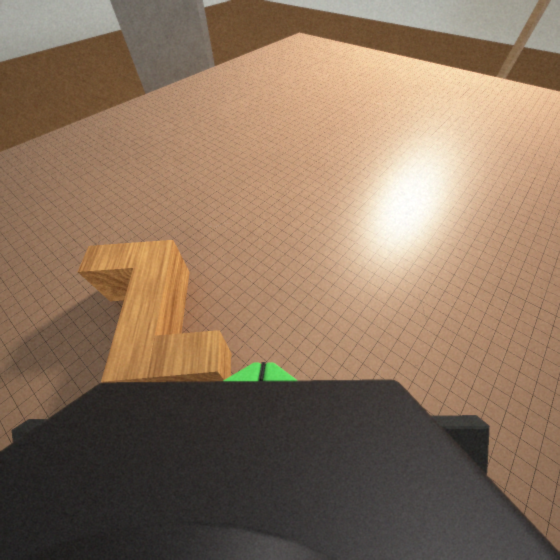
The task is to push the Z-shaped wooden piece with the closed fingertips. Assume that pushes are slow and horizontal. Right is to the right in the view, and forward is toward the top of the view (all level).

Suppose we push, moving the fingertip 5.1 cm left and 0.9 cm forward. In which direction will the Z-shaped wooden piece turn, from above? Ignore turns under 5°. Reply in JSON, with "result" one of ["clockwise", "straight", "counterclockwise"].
{"result": "clockwise"}

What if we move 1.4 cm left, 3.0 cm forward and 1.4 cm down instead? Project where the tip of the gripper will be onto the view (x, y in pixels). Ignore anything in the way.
(244, 325)

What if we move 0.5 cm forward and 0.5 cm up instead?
(263, 355)

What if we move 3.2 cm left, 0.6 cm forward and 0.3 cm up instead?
(200, 354)

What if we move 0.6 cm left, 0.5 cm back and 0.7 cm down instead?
(252, 383)

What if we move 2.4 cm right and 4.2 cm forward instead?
(306, 295)
